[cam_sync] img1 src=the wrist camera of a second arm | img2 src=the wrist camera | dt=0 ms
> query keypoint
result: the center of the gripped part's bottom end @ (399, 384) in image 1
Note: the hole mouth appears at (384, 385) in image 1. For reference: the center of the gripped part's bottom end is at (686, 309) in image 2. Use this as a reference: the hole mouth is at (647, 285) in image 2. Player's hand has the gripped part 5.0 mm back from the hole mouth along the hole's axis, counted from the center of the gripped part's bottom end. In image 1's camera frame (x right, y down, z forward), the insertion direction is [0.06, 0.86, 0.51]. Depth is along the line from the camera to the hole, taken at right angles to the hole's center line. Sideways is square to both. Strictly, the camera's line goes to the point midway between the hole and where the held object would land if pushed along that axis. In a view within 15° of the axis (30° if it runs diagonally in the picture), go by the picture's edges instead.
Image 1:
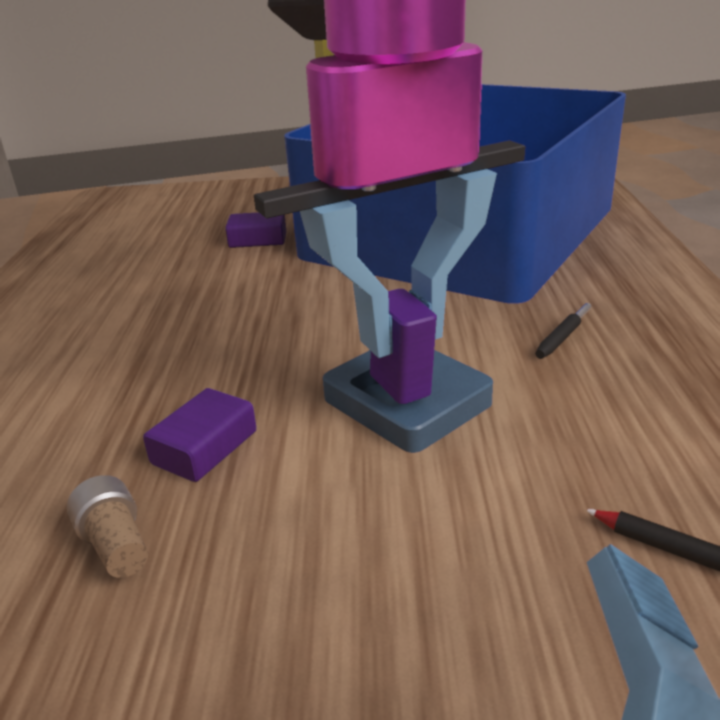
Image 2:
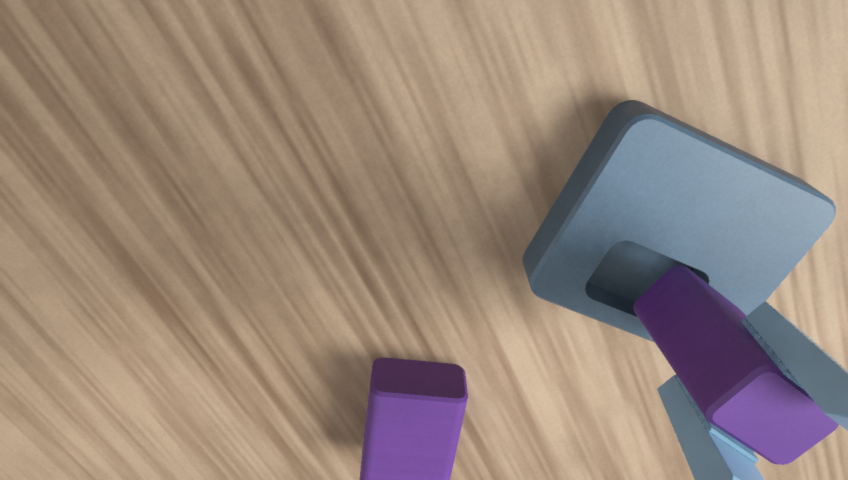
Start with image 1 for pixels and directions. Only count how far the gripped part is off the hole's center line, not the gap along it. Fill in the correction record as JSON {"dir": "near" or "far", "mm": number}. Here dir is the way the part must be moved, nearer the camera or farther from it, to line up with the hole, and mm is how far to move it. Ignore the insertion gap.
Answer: {"dir": "far", "mm": 6.9}
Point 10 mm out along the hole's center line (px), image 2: (661, 308)
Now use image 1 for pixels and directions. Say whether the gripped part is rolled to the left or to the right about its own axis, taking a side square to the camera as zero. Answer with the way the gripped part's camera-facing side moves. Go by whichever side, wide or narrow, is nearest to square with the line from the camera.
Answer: Right
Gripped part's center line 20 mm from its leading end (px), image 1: (401, 343)
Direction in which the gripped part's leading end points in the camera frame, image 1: [0.00, 0.84, 0.54]
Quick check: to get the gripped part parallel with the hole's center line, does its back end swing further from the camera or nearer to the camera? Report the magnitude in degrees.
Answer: 2 degrees further
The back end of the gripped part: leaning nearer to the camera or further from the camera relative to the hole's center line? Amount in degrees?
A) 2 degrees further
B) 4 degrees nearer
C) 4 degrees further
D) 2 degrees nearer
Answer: D
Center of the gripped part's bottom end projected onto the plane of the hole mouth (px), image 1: (400, 394)
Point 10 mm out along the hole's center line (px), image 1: (383, 365)
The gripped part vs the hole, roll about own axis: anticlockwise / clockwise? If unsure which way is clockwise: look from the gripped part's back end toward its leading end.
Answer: Clockwise
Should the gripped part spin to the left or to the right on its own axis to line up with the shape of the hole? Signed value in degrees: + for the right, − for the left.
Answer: 14
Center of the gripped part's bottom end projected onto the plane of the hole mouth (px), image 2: (678, 298)
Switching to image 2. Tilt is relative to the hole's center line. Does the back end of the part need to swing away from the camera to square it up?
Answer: No
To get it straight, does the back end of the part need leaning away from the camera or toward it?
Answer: Toward the camera
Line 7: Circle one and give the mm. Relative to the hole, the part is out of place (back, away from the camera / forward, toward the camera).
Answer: Back, away from the camera, 8.2 mm
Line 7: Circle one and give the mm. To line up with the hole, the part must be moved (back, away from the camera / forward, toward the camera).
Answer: Forward, toward the camera, 8.2 mm
